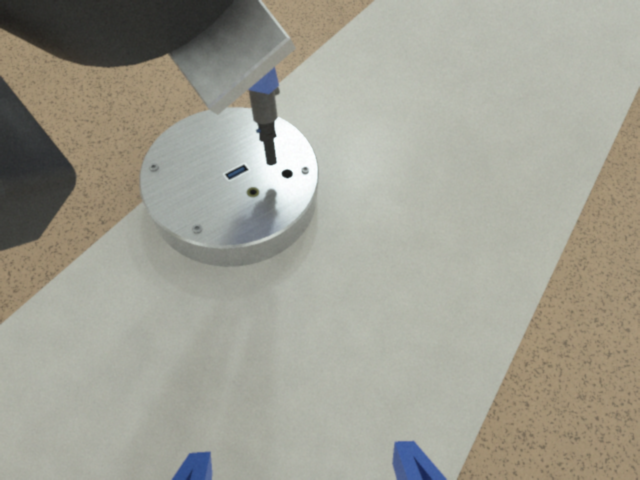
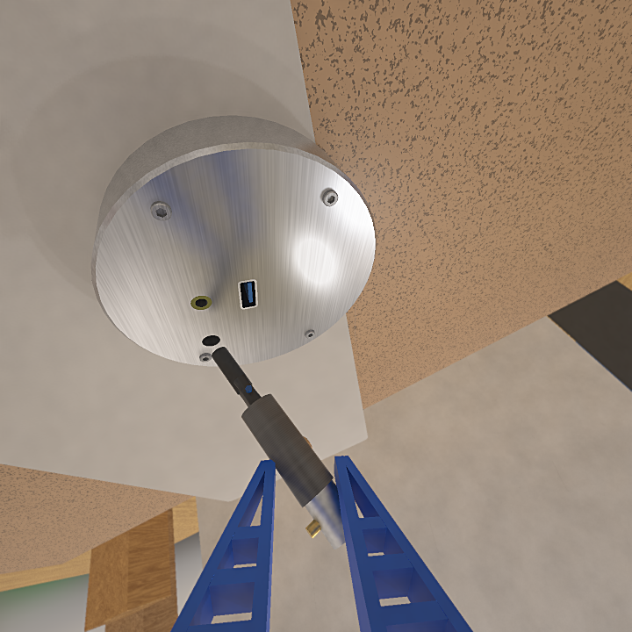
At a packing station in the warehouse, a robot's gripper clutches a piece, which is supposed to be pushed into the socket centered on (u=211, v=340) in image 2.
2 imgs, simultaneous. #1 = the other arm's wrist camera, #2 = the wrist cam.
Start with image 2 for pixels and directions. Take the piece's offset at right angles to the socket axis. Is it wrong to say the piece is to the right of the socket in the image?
No
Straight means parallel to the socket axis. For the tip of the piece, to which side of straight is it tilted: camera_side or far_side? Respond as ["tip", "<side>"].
["tip", "camera_side"]
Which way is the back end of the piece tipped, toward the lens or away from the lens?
Away from the lens
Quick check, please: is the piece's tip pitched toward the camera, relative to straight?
Yes
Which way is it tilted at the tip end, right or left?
left
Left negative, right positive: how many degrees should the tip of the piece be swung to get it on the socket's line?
21°
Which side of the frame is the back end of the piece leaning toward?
Right
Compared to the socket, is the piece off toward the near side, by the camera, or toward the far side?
Toward the near side, 8.1 mm.
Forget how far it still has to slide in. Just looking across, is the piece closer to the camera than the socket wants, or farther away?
closer
